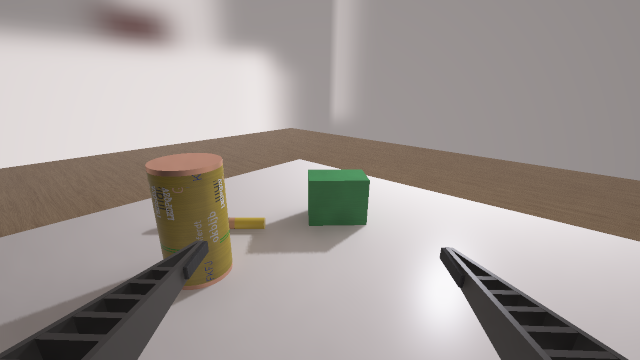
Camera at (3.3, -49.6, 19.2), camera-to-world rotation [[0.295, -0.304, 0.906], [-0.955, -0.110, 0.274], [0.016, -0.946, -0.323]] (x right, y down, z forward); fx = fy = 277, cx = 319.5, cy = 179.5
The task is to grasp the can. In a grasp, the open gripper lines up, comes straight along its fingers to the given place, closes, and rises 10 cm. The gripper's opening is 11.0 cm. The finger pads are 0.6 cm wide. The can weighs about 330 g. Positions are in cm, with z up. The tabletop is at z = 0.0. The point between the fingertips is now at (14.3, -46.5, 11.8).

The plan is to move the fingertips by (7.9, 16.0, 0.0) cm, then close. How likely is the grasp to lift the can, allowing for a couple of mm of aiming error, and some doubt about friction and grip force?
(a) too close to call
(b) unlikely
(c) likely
a

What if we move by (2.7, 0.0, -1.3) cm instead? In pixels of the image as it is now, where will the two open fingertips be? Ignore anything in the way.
(242, 240) and (431, 246)

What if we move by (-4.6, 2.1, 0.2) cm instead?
(71, 299) and (388, 309)

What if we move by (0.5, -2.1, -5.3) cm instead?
(259, 333) and (466, 340)

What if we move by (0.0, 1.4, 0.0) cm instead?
(184, 240) and (408, 247)
